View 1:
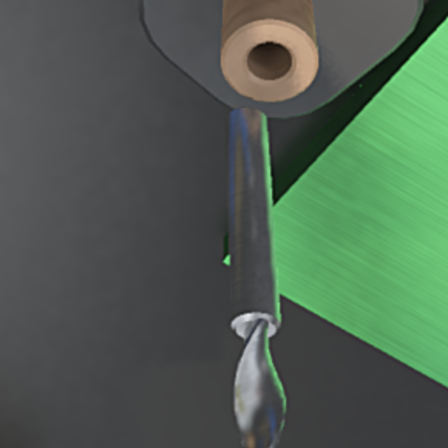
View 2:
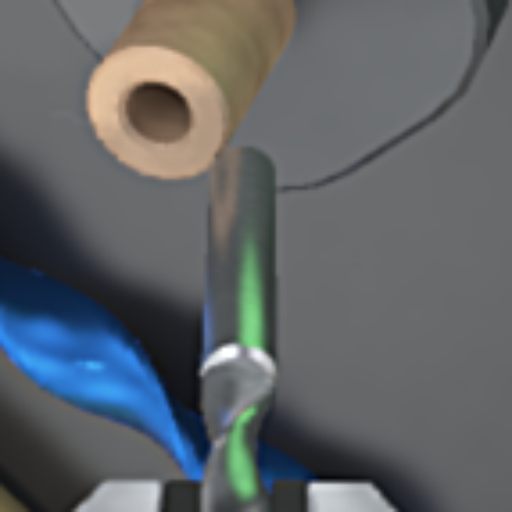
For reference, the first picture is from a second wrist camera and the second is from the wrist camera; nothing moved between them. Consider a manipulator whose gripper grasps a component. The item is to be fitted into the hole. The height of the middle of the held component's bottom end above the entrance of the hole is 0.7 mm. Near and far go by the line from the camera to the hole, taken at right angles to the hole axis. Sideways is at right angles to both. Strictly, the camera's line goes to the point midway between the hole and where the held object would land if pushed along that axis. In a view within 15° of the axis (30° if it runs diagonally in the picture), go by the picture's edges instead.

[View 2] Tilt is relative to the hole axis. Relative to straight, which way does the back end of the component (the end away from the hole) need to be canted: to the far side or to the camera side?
Far side

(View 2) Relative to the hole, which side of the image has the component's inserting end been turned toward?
Left
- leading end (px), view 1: [245, 117]
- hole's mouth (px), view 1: [269, 63]
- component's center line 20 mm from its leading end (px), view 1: [253, 283]
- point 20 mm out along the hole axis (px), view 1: [273, 182]
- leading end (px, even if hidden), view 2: [242, 171]
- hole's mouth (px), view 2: [156, 116]
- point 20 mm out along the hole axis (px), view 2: [55, 275]
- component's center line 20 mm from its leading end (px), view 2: [240, 336]
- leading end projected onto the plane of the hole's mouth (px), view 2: [245, 166]
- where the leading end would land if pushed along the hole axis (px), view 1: [245, 114]
